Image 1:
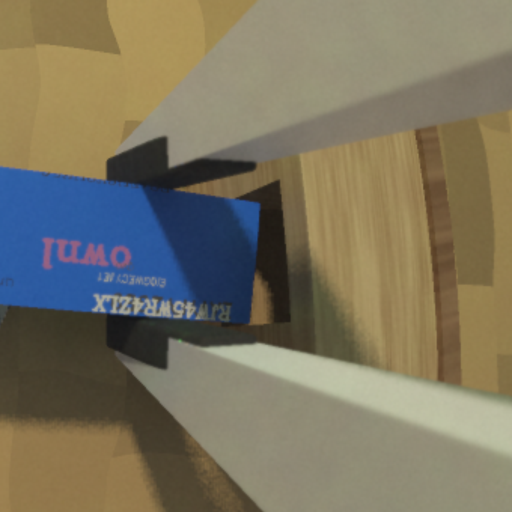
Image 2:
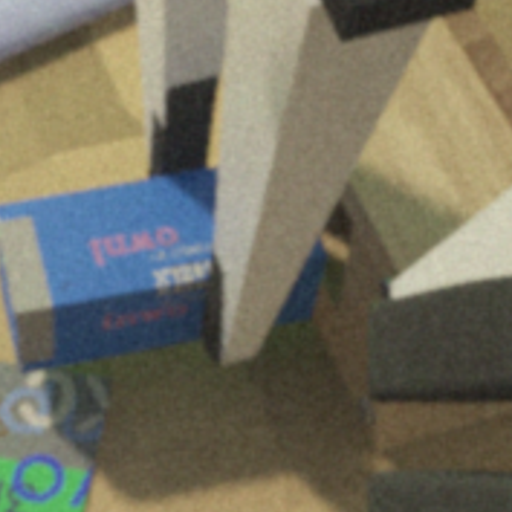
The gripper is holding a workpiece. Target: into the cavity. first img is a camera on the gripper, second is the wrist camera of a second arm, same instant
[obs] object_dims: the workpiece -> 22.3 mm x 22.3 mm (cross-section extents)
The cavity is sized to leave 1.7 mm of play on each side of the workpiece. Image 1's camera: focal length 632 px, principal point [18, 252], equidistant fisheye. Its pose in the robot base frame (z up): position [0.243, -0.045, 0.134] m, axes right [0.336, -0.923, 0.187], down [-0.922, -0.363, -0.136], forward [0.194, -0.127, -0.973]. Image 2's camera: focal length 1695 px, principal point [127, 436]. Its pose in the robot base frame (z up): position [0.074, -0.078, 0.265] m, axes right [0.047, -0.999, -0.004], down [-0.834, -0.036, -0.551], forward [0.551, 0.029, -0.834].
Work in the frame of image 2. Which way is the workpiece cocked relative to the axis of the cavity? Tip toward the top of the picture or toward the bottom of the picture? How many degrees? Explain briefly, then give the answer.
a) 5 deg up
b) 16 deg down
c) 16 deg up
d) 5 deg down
Tip at [303, 236]
50 mm back along its center line: [38, 285]
If it were straight, that would be at [44, 306]
The difference has a component of 22.1 px toward the top of the picture
At about 5.57 px/mm, that's 22.1 / 5.57 = 4.0 mm
Its back end leans asin(4.0 / 50) = 5° that way, so its tip points toward the bottom of the picture
So: d

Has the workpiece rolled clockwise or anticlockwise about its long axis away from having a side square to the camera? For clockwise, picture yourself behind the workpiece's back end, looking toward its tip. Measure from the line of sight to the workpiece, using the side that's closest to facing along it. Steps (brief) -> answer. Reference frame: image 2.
Across its tip, its midline runs from [287, 187] to [319, 287]
Square to the camera, that would run from [293, 176] to [313, 296]
So it's rolled about 31° anticlockwise
So: anticlockwise

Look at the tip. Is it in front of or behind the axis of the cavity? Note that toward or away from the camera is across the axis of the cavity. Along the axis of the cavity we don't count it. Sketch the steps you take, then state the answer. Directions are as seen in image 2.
Image 2: tip at [303, 236], cavity at [317, 217]
Image 1: tip at [227, 262], cavity at [249, 258]
Let g be the gap along the axis, d the offset away from image 2's camera, and s the offset downward in image 2
s ≈ 2.8 mm
In image 2 it looks 3.4 mm out along the axis: 0.95 g + 0.31 d = 3.4
In image 1 it looks 0.7 mm across the axis (down is positive): -0.5 d + 0.86 s = 0.7
Solving: g = 2.5 mm, d = 3.4 mm
So: behind

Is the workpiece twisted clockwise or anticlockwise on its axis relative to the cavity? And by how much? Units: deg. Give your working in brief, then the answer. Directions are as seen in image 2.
Across its tip, its midline runs from [287, 187] to [319, 287]
Matched to the cavity, that would run from [286, 192] to [320, 283]
So it's rolled about 8° clockwise
So: clockwise, 8 deg

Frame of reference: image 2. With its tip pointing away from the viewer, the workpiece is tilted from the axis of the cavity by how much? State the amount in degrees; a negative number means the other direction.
-4

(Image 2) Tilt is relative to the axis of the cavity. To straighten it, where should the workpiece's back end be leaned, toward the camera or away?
It should be leaned toward the camera.
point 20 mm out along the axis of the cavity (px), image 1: [157, 259]
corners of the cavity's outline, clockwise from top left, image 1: [214, 207], [279, 178], [290, 322], [221, 326]
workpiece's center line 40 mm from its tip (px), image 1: [32, 241]
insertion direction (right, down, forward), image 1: [0.98, 0.00, 0.19]
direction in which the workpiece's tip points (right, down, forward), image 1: [0.98, 0.10, 0.17]
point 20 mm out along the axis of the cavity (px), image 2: [215, 244]
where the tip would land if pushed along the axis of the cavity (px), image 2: [316, 233]
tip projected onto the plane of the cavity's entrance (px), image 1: [238, 262]
